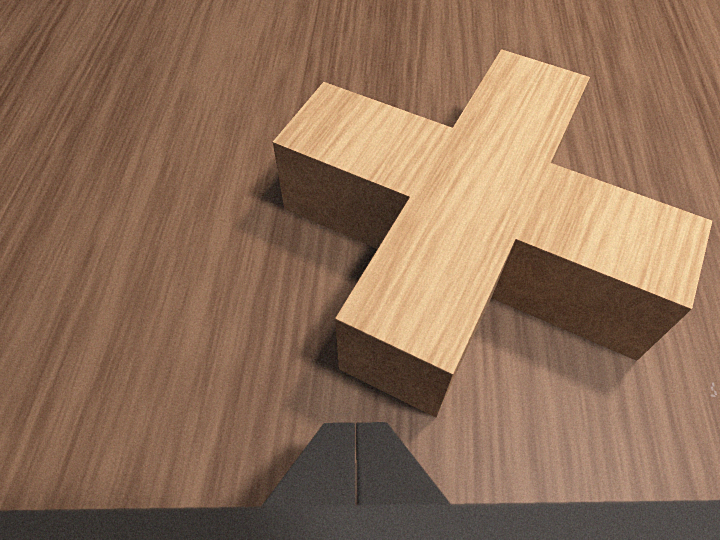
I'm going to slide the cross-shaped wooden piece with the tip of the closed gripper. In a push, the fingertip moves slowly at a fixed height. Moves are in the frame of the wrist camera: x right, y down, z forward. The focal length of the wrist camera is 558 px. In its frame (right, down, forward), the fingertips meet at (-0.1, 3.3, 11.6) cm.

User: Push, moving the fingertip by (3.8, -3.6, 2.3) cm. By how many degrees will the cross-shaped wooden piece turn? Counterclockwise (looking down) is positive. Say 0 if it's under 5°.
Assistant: 20

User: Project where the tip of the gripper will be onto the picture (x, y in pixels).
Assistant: (508, 259)
